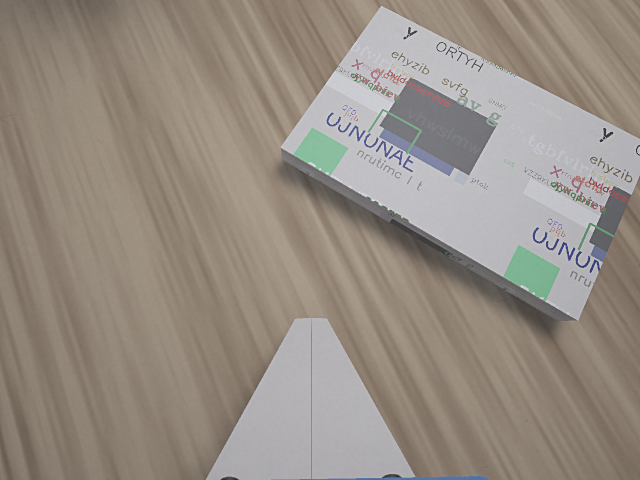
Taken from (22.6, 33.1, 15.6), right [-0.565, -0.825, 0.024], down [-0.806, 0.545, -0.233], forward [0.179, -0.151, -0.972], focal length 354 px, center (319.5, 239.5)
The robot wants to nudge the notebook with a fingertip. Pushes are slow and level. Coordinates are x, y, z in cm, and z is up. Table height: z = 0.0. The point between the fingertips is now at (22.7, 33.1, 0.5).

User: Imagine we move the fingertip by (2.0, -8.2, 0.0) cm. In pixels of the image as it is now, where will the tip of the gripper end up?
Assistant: (434, 181)

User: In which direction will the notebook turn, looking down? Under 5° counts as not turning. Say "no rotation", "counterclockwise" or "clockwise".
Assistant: no rotation

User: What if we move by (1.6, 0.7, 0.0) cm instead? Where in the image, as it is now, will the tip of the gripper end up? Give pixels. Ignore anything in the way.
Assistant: (275, 299)

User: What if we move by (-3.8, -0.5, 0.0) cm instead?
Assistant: (374, 396)
